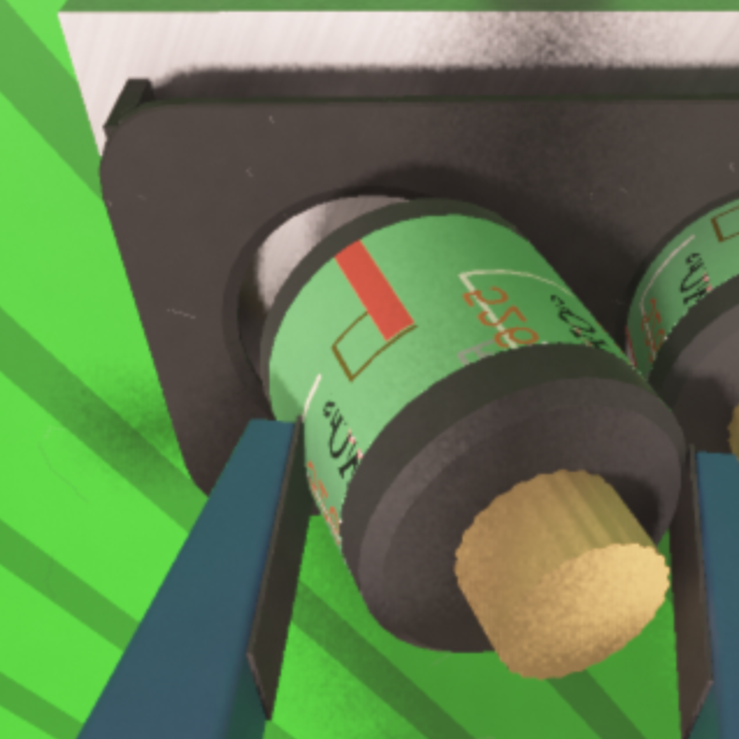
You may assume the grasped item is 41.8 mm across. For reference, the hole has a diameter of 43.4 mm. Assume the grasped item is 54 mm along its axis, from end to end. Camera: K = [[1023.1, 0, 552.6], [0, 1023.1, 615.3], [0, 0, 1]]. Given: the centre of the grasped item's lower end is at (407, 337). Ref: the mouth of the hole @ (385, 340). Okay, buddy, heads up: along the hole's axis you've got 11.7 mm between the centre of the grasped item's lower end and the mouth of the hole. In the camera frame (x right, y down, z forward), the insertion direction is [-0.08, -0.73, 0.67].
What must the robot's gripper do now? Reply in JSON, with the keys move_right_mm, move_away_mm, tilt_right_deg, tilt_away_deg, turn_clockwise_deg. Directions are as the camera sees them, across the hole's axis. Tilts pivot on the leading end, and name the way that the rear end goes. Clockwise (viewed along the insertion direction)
{"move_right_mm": -3.1, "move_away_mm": 8.2, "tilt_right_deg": -22, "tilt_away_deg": -1, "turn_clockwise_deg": 0}
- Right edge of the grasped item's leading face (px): (529, 320)
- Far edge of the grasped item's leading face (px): (401, 444)
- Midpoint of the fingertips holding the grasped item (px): (495, 468)
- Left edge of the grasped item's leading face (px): (271, 356)
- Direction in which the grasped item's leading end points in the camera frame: [-0.44, -0.71, 0.55]
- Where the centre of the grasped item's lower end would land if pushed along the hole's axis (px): (408, 293)
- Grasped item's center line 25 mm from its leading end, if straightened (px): (404, 450)
